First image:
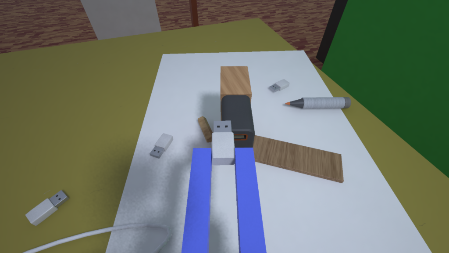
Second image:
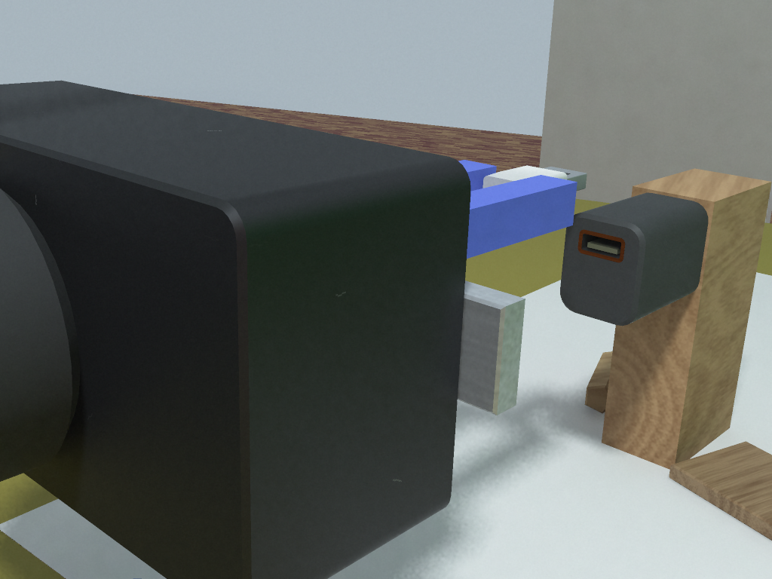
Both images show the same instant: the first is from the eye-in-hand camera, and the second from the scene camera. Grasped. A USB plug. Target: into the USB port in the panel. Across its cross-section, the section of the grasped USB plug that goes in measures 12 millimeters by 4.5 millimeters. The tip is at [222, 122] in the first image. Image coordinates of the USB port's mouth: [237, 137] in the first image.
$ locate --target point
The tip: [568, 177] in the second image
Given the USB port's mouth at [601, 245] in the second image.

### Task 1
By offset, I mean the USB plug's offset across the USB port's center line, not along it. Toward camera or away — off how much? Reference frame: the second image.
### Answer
2.9 mm away from the camera.
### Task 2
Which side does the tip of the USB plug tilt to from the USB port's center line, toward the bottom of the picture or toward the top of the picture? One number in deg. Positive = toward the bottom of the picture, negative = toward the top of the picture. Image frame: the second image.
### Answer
0
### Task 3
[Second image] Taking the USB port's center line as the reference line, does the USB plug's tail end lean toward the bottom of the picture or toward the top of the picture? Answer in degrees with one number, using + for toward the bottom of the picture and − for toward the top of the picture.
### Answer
0
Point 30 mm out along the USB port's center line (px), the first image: [240, 171]
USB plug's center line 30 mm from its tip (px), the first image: [223, 158]
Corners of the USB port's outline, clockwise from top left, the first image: [230, 135], [246, 135], [245, 139], [229, 139]
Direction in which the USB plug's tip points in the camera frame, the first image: [-0.03, -0.73, 0.68]
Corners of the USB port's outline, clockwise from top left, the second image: [583, 233], [621, 242], [619, 258], [581, 249]
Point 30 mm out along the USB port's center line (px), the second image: [541, 267]
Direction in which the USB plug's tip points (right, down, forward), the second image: [0.66, -0.22, 0.72]
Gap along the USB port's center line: 1.6 mm
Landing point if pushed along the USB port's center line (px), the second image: [571, 176]
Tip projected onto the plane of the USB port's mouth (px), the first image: [222, 121]
